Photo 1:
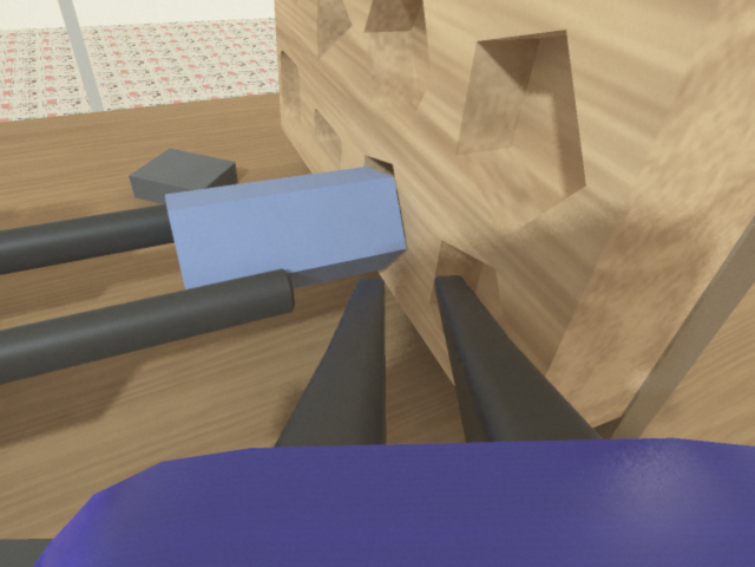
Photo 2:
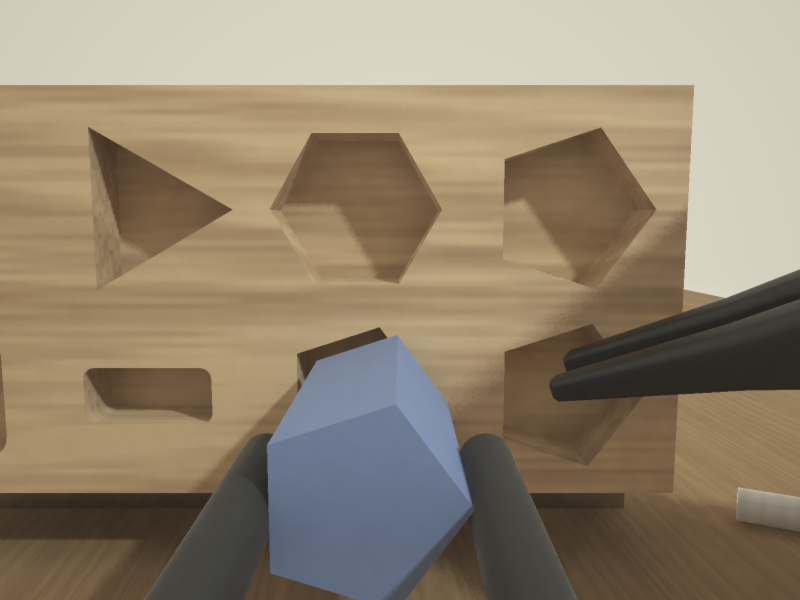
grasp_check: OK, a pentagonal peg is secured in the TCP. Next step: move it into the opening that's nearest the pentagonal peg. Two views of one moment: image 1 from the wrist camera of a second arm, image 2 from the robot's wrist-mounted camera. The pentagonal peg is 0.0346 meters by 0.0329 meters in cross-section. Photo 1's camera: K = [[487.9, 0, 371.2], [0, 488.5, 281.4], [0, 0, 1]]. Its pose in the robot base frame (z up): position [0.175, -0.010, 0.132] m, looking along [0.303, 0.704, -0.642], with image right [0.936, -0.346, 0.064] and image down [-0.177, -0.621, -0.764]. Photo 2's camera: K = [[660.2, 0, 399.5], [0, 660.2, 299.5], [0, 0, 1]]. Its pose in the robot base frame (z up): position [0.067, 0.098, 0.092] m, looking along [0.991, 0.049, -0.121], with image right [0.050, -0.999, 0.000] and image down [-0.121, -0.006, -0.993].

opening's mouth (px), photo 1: (380, 206)
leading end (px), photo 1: (381, 217)
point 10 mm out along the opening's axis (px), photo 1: (352, 210)
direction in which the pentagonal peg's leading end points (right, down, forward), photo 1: [0.92, -0.21, 0.34]
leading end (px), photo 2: (375, 402)
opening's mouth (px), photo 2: (357, 396)
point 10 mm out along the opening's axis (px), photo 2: (354, 407)
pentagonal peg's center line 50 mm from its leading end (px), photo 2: (365, 478)
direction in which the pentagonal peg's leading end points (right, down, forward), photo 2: [0.00, -0.12, 0.99]
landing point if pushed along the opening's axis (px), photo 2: (375, 400)
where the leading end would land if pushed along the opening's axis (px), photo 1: (386, 216)
